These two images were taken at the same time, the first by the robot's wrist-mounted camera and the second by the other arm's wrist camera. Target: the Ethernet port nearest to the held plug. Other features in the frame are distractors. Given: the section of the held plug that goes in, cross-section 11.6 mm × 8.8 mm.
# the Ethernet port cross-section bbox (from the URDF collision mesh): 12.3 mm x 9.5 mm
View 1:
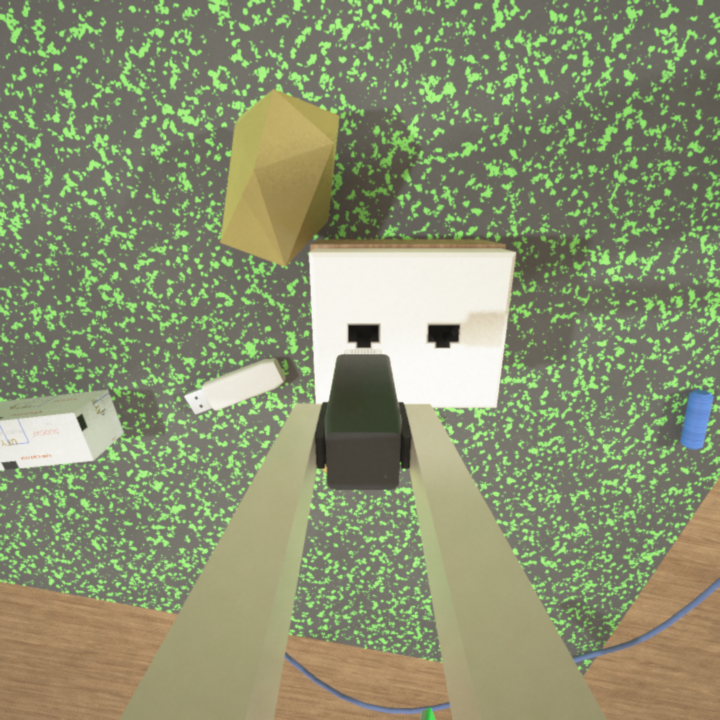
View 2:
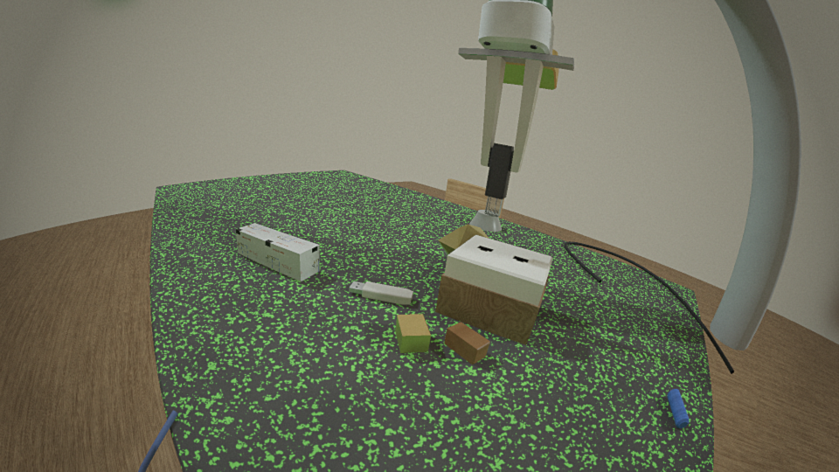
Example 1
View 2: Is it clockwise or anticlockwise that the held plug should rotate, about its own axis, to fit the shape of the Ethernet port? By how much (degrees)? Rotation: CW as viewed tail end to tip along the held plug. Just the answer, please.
0.0°
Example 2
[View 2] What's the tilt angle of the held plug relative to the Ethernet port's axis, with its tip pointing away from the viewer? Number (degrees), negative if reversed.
0.2
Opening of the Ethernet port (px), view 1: [363, 333]
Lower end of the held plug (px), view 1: [363, 358]
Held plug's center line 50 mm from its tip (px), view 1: [363, 442]
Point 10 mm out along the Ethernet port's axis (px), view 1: [363, 341]
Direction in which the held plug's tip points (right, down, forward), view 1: [0.00, -0.35, 0.94]
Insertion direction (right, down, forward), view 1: [0.00, -0.35, 0.94]
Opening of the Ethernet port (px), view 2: [485, 248]
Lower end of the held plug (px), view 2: [492, 214]
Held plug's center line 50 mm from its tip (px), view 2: [502, 153]
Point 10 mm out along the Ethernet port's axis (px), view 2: [487, 237]
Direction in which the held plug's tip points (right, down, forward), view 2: [-0.12, 0.93, 0.33]
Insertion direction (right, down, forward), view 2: [-0.12, 0.94, 0.33]
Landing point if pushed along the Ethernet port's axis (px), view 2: [485, 248]
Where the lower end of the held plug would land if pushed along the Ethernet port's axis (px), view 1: [363, 332]
